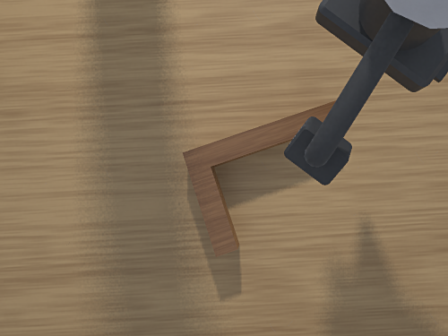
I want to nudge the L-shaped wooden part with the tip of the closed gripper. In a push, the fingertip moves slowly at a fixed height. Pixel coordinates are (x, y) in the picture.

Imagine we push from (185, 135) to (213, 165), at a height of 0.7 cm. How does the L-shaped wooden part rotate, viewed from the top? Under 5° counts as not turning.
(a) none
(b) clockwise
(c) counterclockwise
c
